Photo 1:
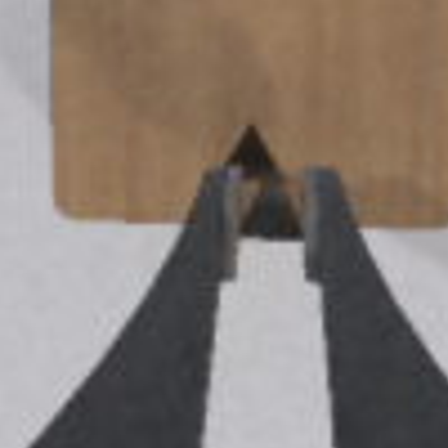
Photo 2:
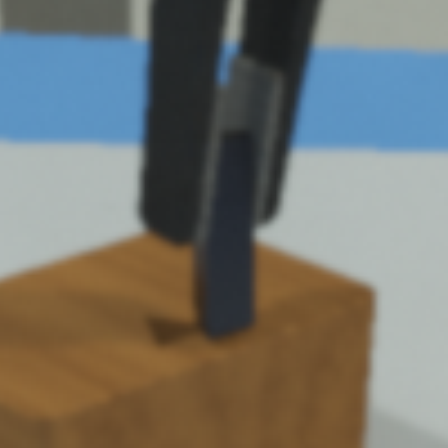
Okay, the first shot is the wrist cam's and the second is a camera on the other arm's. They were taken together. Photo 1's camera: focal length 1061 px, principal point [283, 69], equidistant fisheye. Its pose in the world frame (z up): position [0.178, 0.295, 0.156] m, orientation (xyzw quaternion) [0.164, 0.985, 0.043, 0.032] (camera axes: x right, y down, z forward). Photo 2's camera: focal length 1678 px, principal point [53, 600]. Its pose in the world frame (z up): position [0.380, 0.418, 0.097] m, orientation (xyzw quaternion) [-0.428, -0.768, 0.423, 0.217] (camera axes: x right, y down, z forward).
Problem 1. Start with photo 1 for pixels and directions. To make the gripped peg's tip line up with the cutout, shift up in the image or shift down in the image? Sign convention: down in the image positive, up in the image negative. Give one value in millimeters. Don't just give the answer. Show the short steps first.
Tip at [271, 200], cutout at [251, 161]
Gap along the axis ≈ 0.6 mm
Pushed straight in, it lands at [271, 199]
Its miss has a component of 38.1 px down in the image
Scale that way ≈ 6.7 px/mm
Offset = 38.1 / 6.7 = 5.7 mm
Answer: -5.7
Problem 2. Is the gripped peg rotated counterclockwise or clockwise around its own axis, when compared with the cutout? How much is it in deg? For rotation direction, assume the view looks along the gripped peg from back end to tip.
0°
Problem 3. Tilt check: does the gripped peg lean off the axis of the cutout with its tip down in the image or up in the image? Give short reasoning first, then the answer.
Tip at [271, 200]
20 mm back along its center line: [271, 216]
If it were straight, that would be at [261, 234]
The difference has a component of 18.4 px up in the image
At about 7.61 px/mm, that's 18.4 / 7.61 = 2.4 mm
Its back end leans asin(2.4 / 20) = 7° that way, so its tip points down in the image
Answer: Down
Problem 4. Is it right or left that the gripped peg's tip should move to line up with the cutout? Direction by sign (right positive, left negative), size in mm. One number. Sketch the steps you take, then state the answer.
Tip at [271, 200], cutout at [251, 161]
Gap along the axis ≈ 0.6 mm
Pushed straight in, it lands at [271, 199]
Its miss has a component of 20.2 px right
Scale that way ≈ 6.84 px/mm
Offset = 20.2 / 6.84 = 3.0 mm
Answer: -3.0
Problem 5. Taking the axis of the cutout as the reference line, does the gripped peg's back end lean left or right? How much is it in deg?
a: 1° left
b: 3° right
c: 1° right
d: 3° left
b
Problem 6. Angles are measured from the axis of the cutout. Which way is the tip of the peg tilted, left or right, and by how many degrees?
Left, 3 degrees
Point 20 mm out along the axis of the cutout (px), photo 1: [238, 189]
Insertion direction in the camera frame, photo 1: [0.05, -0.09, 0.99]
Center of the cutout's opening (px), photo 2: [173, 329]
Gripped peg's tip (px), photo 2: [219, 332]
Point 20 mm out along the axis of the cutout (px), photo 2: [175, 184]
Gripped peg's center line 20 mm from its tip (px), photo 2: [216, 180]
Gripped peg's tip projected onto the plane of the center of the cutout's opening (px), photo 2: [218, 336]
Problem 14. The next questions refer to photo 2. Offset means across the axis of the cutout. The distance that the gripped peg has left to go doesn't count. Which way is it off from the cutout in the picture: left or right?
Right
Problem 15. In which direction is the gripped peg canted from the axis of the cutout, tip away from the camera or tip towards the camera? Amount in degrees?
Towards, 7°
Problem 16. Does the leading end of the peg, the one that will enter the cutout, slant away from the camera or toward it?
toward
